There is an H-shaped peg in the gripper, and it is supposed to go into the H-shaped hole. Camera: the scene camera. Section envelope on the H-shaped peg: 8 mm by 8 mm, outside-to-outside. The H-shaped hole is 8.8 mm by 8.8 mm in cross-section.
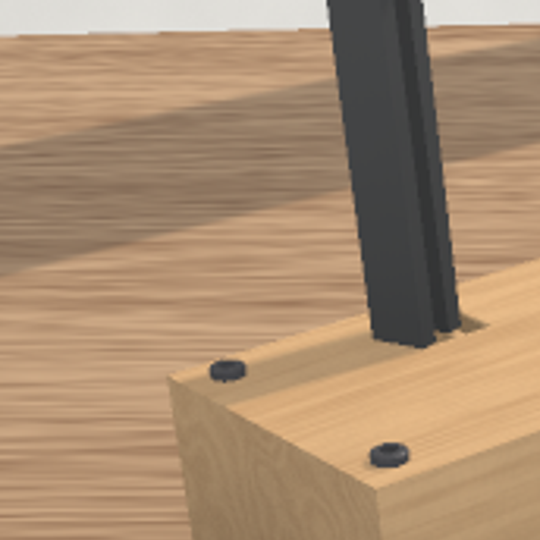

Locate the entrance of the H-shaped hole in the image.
(440, 326)
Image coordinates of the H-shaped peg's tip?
(417, 332)
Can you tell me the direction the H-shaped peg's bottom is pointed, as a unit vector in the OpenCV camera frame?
[0.06, 0.86, 0.50]
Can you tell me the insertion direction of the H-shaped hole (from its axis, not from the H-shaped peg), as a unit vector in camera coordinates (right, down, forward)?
[0.05, 0.88, 0.48]
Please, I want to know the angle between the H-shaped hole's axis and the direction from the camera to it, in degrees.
69°
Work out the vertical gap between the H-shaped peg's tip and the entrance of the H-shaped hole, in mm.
0.3 mm
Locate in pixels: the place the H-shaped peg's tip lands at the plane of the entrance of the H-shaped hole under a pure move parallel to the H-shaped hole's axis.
(417, 334)
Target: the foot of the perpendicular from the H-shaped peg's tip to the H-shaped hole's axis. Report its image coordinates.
(440, 323)
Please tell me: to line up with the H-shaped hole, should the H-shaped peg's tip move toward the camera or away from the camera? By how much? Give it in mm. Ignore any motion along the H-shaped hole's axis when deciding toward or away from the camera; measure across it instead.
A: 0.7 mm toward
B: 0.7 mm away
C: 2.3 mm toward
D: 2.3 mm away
D
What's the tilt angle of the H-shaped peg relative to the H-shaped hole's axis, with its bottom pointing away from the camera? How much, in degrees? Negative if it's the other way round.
1
